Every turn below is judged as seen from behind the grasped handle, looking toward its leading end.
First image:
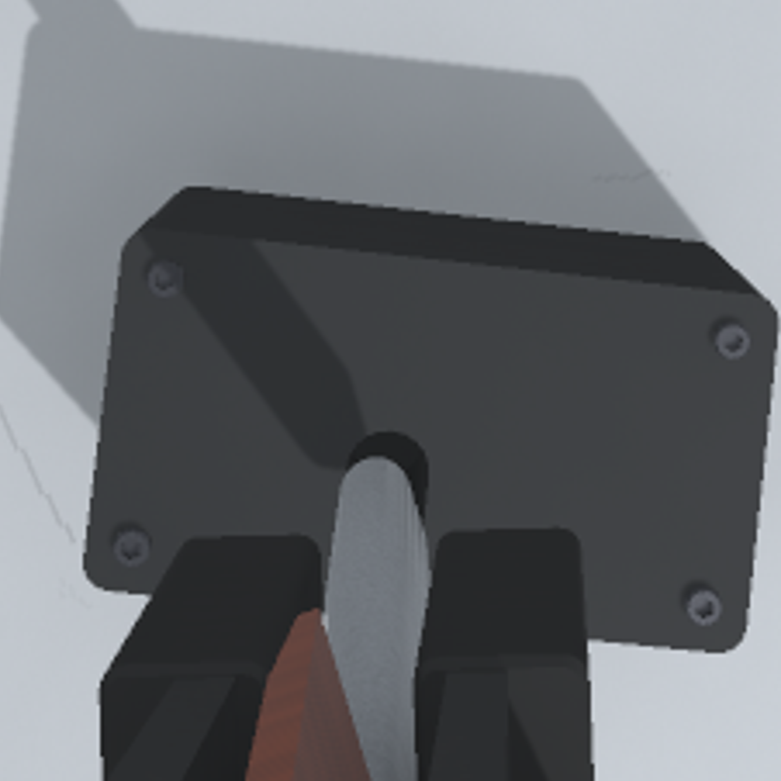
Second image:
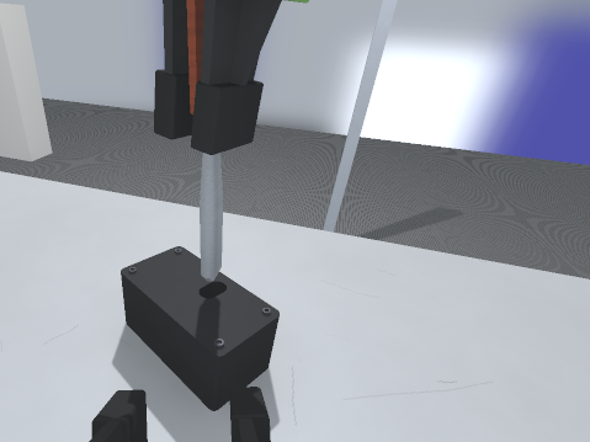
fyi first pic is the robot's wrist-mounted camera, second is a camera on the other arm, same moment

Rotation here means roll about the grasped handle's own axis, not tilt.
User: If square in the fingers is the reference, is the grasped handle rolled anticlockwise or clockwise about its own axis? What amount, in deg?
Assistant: anticlockwise, 16°

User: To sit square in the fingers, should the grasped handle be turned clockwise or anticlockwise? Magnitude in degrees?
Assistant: clockwise, 16°
